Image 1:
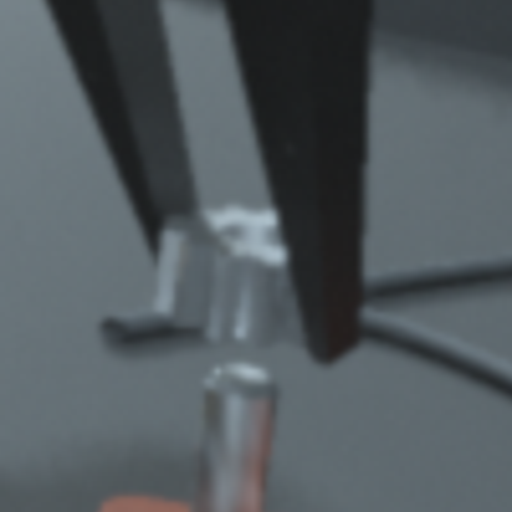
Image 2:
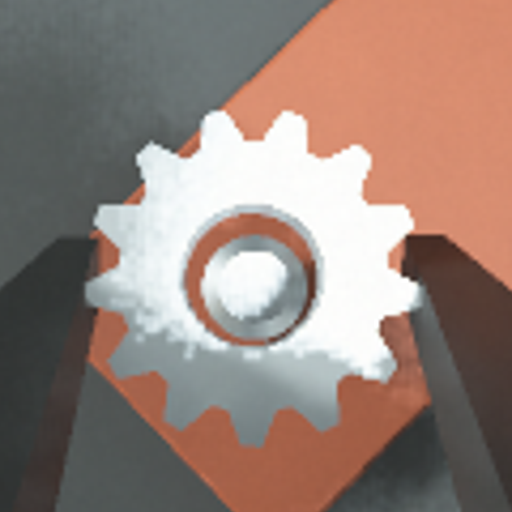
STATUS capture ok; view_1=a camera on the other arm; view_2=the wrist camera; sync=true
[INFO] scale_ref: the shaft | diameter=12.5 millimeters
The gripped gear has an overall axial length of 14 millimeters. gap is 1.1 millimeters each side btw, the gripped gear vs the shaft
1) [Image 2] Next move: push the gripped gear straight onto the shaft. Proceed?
Yes. It's lined up and straight, so push it straight on.
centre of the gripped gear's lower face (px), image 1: (252,315)
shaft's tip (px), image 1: (244,375)
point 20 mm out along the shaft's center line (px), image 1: (258,263)
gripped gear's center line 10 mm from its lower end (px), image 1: (260,259)
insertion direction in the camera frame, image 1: [-0.10, 0.95, 0.28]
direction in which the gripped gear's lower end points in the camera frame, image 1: [-0.10, 0.95, 0.28]
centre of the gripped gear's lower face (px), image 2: (251,279)
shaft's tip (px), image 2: (255,287)
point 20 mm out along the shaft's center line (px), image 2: (257,283)
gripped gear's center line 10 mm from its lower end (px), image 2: (252,276)
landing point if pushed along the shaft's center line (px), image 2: (250,281)
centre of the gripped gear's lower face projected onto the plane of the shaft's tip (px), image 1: (245,373)
